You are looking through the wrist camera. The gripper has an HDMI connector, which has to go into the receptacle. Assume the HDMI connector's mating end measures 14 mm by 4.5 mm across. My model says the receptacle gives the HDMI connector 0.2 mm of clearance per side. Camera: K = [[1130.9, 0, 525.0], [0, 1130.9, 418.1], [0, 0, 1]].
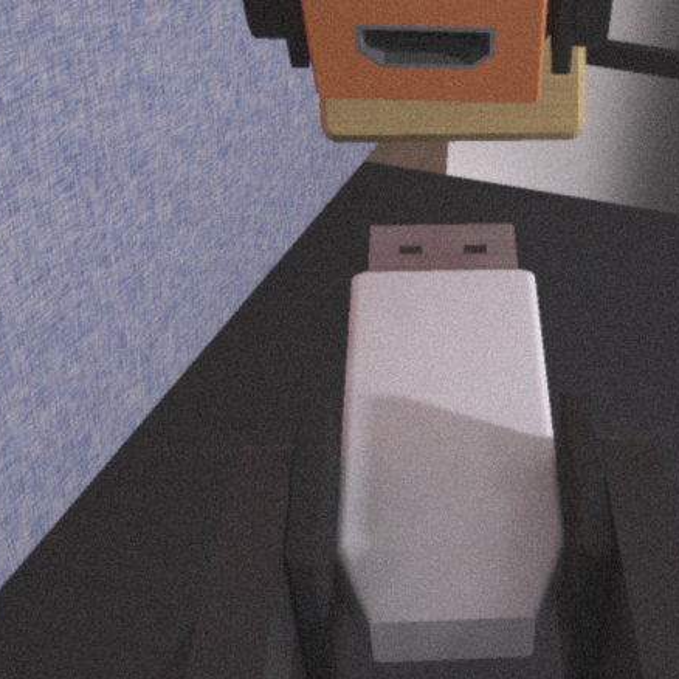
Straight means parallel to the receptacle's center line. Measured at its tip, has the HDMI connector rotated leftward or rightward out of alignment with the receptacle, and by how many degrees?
Leftward, 2°
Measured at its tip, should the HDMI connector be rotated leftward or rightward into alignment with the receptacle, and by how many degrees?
Rightward, 2°
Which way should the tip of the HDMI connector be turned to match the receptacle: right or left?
Right
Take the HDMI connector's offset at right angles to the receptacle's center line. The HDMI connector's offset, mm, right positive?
2.7 mm
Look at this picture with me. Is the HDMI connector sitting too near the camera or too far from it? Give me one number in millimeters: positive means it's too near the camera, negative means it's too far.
+0.7 mm
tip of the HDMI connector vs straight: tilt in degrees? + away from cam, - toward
+15°
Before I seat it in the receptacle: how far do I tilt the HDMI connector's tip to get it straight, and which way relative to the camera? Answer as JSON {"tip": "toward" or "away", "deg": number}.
{"tip": "toward", "deg": 15}
